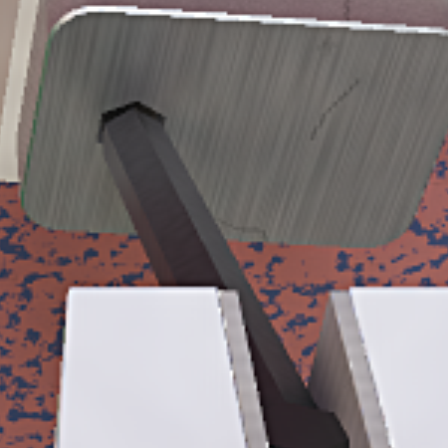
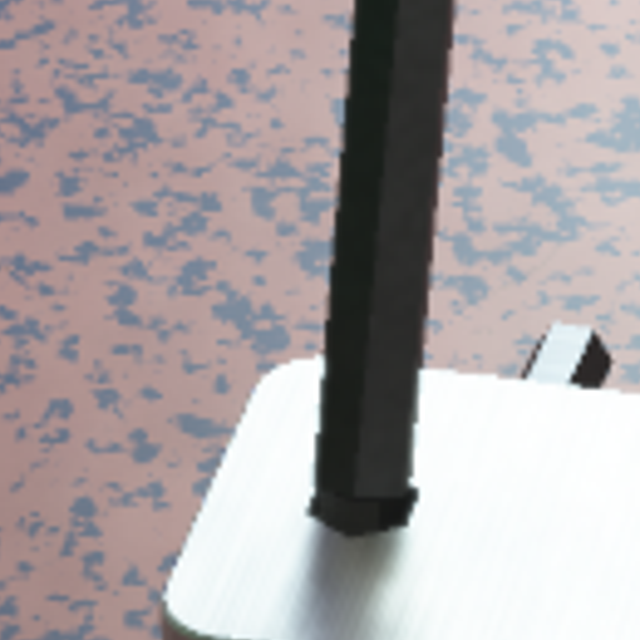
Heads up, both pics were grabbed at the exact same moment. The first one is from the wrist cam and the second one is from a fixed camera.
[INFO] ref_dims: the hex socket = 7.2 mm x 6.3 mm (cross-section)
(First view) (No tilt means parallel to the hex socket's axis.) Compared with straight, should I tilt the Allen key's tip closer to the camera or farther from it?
Closer to the camera.
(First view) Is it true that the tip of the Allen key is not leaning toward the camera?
Yes
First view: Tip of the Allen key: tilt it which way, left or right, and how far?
7° to the right
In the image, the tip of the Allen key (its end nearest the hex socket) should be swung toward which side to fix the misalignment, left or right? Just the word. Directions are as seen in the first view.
right
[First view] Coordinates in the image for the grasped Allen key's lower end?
[131, 137]
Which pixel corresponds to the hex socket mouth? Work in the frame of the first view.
[130, 129]
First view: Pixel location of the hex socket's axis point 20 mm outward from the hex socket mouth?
[153, 276]
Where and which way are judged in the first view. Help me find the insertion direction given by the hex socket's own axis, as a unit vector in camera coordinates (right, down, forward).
[0.00, -0.66, 0.75]
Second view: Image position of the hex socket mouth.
[363, 502]
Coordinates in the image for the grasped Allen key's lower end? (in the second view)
[361, 488]
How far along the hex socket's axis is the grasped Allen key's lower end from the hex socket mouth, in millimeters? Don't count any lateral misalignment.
1.1 mm
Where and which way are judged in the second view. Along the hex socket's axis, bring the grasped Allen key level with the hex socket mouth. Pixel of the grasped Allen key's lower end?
[361, 503]
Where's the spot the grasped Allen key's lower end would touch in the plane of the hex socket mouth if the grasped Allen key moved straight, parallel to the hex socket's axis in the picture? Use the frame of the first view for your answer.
[130, 130]
